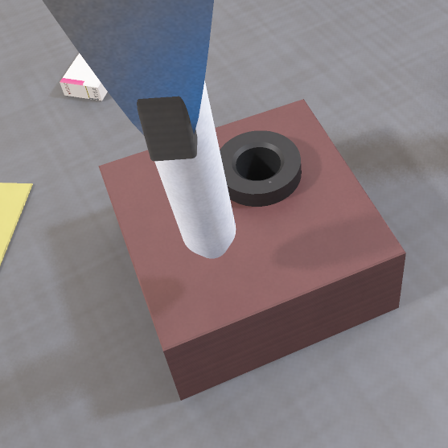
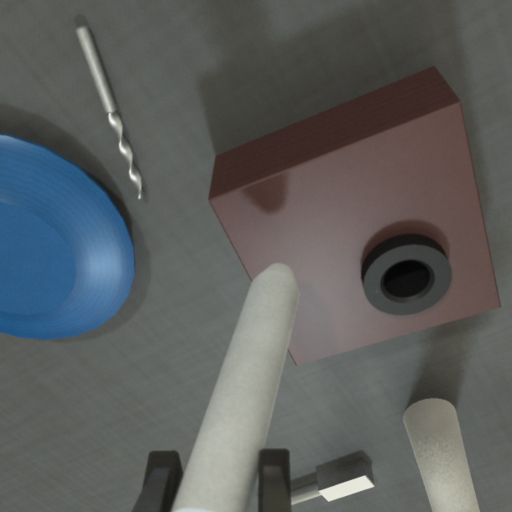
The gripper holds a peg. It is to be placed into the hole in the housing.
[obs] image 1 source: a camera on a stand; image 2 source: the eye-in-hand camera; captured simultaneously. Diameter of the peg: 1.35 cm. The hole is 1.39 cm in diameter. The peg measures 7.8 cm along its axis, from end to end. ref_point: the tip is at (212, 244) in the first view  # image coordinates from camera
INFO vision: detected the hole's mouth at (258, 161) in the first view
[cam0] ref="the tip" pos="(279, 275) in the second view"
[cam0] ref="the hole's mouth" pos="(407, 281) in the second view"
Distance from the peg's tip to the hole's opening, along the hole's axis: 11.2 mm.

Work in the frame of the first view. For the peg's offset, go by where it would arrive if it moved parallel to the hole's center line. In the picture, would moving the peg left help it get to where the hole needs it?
No
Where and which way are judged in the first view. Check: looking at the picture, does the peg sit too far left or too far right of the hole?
Too far left
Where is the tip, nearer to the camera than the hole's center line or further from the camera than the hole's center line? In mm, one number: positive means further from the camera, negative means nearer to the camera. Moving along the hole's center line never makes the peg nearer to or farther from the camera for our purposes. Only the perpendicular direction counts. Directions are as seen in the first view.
-36.9
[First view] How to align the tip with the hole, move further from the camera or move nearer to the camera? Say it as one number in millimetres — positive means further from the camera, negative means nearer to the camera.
36.9
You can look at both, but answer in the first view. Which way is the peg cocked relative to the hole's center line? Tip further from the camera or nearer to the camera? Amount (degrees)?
Further, 11 deg
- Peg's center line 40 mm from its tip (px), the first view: (190, 164)
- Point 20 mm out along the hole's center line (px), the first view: (252, 114)
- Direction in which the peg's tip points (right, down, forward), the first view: [0.01, 0.53, 0.85]
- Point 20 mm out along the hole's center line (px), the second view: (420, 324)
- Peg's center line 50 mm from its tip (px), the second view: (240, 410)
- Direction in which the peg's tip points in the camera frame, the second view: [0.21, -0.64, 0.74]
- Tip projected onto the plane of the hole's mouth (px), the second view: (279, 252)
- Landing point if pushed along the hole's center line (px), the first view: (217, 268)
